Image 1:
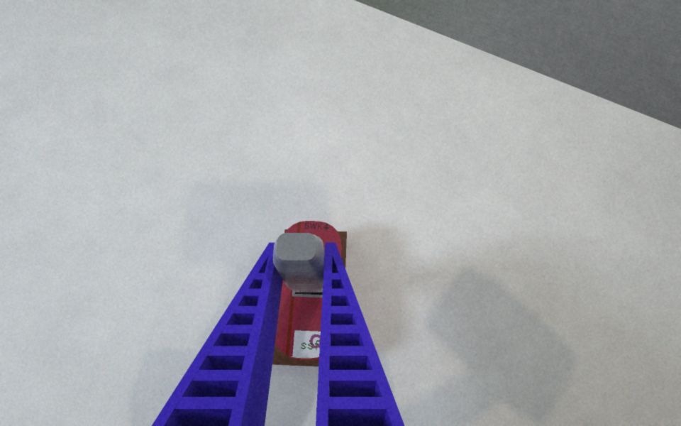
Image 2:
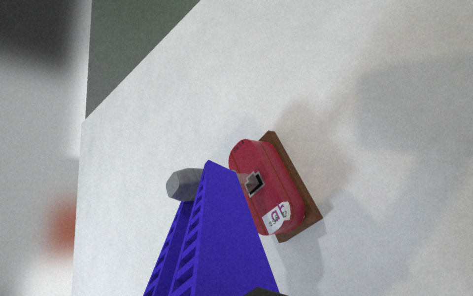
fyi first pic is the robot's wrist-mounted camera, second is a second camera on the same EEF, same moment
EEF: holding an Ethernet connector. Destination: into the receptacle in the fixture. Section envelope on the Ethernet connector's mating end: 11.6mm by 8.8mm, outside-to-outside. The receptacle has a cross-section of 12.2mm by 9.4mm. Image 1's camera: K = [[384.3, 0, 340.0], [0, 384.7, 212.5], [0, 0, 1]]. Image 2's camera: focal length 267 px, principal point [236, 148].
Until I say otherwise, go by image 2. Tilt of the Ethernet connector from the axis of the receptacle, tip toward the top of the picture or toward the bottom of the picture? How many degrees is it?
0°
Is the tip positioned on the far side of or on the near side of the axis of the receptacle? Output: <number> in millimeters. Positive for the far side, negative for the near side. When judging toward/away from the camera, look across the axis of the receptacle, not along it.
0
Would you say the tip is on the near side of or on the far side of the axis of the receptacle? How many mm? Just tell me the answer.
0 mm
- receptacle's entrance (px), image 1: [309, 285]
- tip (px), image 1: [309, 284]
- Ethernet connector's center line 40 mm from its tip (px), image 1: [299, 256]
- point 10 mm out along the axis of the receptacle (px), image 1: [308, 280]
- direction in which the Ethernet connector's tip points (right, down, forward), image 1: [0.01, 0.40, 0.92]
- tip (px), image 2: [251, 184]
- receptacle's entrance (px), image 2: [254, 184]
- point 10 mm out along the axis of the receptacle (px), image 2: [241, 184]
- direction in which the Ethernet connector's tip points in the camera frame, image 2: [0.75, 0.09, 0.65]
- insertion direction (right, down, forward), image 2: [0.75, 0.09, 0.66]
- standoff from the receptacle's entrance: 3 mm
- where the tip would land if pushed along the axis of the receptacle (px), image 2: [254, 184]
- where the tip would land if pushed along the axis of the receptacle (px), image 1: [309, 285]
